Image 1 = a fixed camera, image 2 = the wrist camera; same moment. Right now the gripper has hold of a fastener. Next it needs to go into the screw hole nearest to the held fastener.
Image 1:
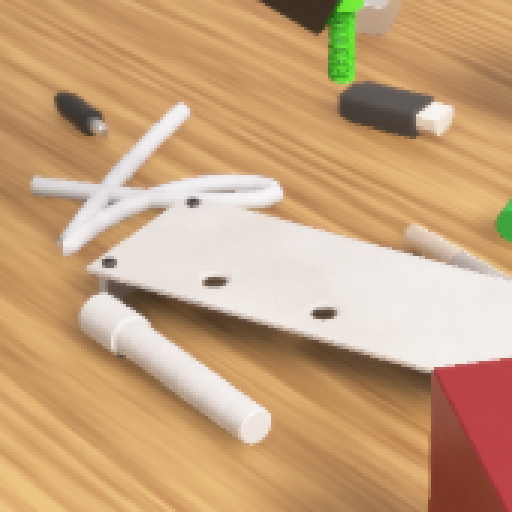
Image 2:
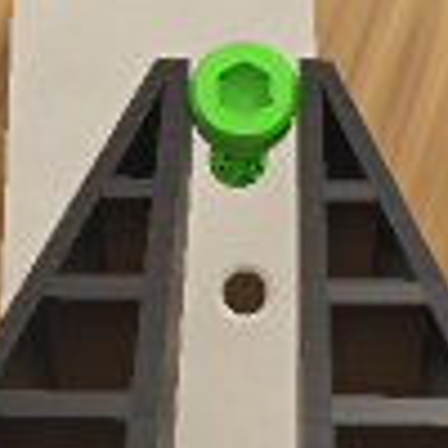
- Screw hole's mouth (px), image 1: (323,310)
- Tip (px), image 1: (341,77)
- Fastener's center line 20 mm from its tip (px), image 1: (342,14)
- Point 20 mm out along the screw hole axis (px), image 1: (322,256)
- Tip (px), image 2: (238,160)
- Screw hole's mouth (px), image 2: (244,292)
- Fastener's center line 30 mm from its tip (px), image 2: (244,89)
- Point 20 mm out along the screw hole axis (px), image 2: (243,278)
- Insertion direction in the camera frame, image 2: [0.03, 0.27, 0.96]
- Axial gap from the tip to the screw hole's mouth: 81.9 mm
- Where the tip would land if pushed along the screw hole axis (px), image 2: (246,251)
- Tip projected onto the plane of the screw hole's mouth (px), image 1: (344,317)
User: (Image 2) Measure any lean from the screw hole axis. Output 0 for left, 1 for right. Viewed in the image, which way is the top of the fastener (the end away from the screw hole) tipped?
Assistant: 1
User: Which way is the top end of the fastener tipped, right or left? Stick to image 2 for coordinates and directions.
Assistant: It's tipped right.
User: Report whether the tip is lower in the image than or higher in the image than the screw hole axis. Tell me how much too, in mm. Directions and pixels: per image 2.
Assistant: Higher, 7.8 mm
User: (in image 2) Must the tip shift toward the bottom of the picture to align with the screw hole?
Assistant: Yes
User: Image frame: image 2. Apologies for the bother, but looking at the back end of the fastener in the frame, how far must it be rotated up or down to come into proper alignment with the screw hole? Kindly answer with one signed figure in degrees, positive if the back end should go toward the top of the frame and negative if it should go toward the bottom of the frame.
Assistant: -3.1°
